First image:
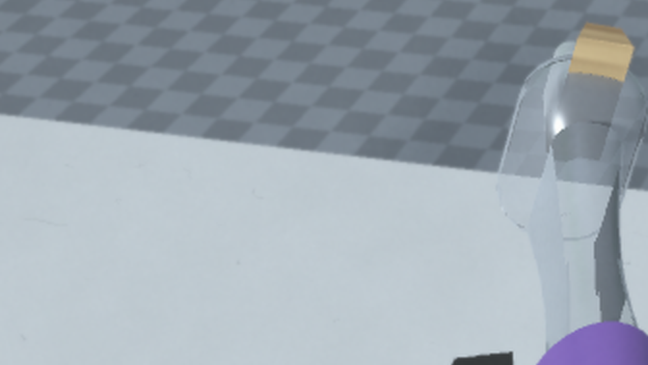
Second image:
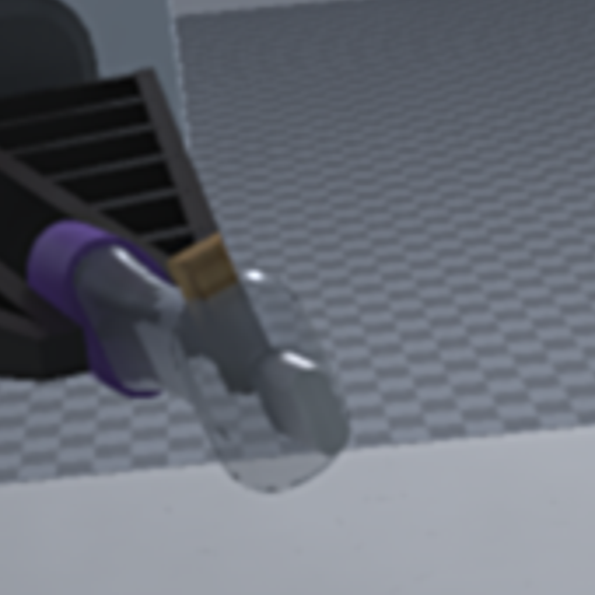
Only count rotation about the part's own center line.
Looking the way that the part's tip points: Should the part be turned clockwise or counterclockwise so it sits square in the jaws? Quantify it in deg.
17.3 degrees counterclockwise
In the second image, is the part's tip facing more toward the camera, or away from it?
toward
